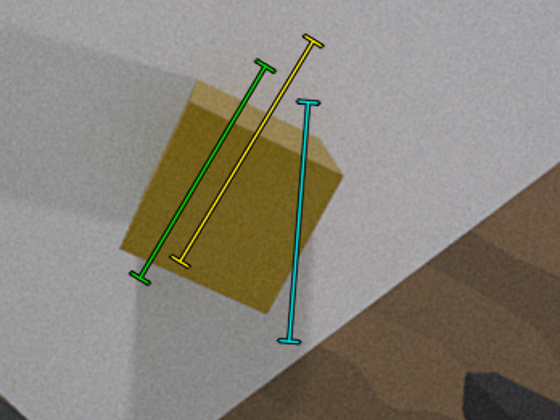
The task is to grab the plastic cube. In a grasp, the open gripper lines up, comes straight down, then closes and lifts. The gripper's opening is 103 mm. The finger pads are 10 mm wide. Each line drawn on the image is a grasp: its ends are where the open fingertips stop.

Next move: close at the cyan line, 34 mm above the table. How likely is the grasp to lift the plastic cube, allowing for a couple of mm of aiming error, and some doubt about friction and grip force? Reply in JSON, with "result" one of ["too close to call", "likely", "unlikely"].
{"result": "unlikely"}
